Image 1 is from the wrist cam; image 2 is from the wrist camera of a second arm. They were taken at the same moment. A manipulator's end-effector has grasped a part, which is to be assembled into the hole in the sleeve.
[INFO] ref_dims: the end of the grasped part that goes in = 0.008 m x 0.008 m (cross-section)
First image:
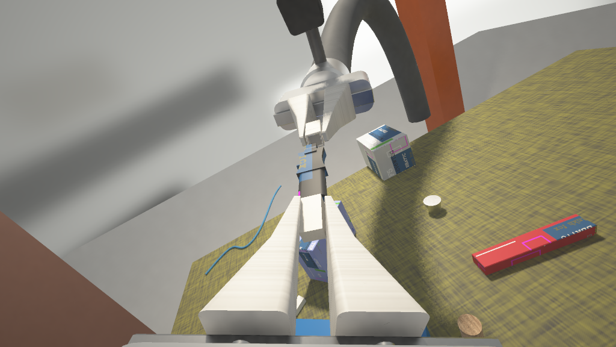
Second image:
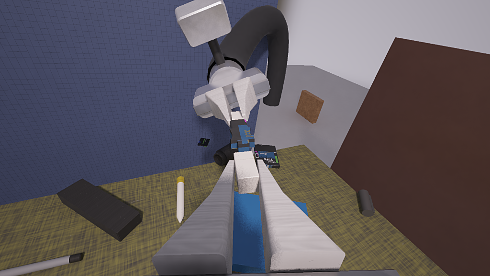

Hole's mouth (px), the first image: (315, 140)
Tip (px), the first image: (312, 148)
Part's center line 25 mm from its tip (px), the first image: (312, 171)
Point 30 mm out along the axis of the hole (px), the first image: (315, 161)
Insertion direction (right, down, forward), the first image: [0.01, -0.53, 0.85]
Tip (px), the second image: (243, 148)
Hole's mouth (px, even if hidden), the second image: (243, 159)
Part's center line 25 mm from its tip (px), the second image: (240, 133)
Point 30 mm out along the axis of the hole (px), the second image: (238, 135)
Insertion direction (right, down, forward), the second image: [0.14, 0.51, -0.85]
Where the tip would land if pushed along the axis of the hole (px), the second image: (246, 158)
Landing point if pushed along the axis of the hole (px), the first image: (312, 141)

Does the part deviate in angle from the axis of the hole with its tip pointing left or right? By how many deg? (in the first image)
0°

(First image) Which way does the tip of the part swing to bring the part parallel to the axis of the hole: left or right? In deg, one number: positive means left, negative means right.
0

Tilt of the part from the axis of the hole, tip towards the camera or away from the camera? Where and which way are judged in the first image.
Towards

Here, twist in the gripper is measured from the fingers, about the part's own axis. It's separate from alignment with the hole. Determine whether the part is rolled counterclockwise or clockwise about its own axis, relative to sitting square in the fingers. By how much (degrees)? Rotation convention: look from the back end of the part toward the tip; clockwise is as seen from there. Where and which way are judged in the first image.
17° counterclockwise
